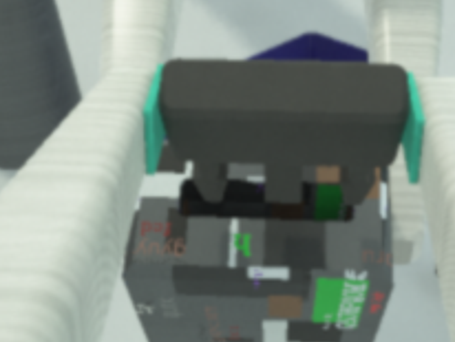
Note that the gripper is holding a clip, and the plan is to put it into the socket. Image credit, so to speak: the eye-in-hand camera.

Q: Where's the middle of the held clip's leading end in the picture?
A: (283,186)
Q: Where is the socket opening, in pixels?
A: (266,199)
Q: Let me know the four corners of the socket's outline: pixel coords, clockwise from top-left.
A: (180,177), (354,183), (355,222), (176,216)
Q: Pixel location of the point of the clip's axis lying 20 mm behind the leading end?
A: (283,140)
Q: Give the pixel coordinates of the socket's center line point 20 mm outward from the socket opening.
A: (266,148)
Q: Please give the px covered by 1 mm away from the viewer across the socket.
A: 5.3
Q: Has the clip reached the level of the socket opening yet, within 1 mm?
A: no
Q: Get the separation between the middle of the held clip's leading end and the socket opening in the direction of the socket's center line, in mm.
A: 6
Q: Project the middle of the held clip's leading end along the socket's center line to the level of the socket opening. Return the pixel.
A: (283,200)
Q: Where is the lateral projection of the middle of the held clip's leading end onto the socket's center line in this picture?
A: (266,185)
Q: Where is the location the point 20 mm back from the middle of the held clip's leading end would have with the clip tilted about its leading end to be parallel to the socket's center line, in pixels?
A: (285,131)
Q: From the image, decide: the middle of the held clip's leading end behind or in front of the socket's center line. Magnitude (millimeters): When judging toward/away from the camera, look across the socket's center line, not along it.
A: 0 mm
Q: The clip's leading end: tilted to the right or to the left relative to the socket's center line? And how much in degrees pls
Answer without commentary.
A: 1° right
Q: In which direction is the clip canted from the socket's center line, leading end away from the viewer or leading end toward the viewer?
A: away
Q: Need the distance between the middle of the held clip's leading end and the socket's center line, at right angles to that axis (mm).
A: 3
